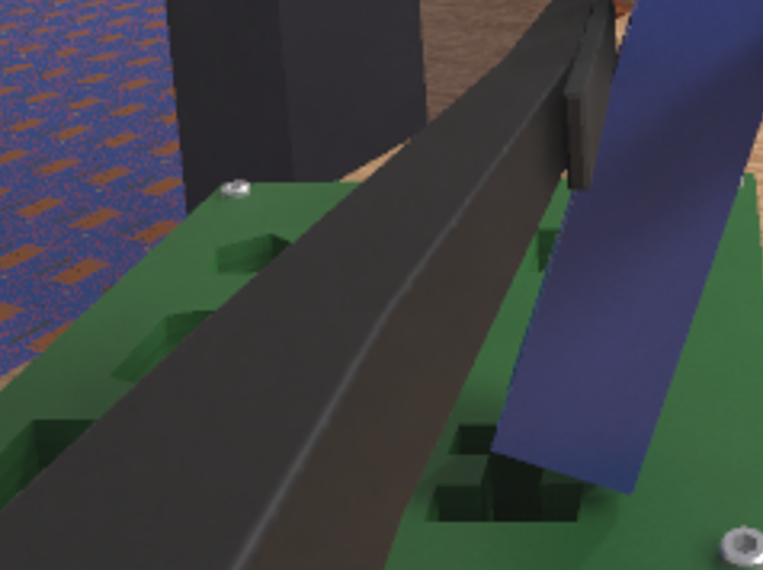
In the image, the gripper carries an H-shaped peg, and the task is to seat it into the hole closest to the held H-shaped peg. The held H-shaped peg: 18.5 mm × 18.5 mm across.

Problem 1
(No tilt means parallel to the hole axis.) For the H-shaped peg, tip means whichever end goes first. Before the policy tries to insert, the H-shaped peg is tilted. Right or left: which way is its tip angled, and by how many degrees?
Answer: Left, 20.2 degrees
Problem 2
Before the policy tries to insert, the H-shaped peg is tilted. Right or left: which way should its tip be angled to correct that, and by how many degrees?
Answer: Right, 20.2 degrees
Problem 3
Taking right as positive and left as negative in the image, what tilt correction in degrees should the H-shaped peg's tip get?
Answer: 20.2°
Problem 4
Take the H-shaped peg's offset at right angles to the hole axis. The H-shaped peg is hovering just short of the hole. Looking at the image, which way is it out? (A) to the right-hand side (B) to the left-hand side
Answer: A
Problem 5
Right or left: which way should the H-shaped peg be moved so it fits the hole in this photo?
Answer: left
